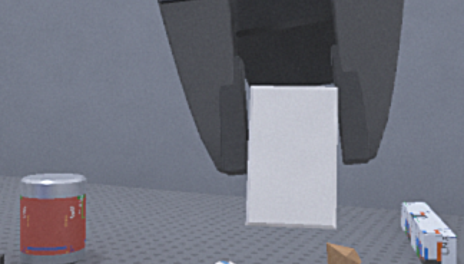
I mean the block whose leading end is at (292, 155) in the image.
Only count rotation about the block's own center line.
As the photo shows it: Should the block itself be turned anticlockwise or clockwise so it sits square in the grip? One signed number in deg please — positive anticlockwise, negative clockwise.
+7

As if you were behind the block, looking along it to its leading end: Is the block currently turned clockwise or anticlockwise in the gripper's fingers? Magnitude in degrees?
7° anticlockwise

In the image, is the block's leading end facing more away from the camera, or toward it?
toward

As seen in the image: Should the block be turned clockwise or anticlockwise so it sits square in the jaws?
anticlockwise

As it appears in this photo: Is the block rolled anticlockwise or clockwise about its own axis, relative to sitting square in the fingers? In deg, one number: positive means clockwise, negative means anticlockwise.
+7
